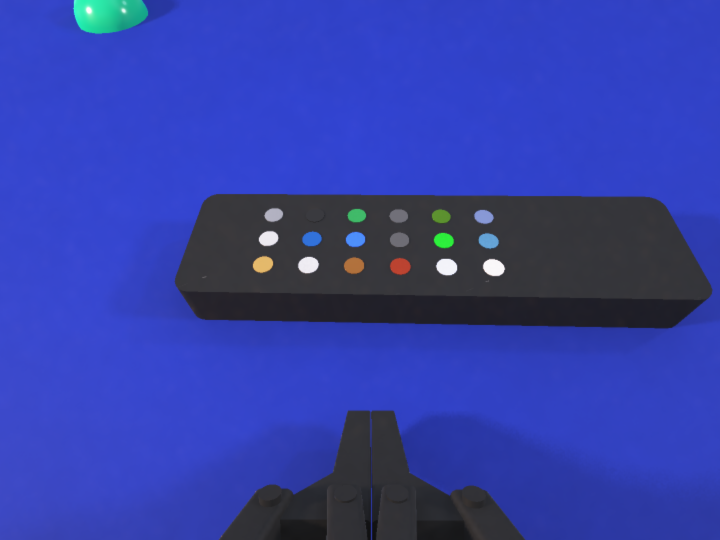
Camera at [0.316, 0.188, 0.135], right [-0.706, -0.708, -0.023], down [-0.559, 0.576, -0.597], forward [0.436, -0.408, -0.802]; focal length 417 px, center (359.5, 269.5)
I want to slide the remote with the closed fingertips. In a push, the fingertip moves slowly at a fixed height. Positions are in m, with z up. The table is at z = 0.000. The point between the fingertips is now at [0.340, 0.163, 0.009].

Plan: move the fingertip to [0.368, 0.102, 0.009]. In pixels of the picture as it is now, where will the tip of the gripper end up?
[430, 261]

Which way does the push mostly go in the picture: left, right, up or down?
up

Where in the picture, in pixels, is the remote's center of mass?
[429, 256]

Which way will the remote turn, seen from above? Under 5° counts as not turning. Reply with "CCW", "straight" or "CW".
straight

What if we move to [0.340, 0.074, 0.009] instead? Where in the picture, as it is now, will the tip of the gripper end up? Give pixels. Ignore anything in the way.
[534, 259]

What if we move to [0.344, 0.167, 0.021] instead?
[350, 418]

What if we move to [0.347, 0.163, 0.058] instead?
[345, 339]
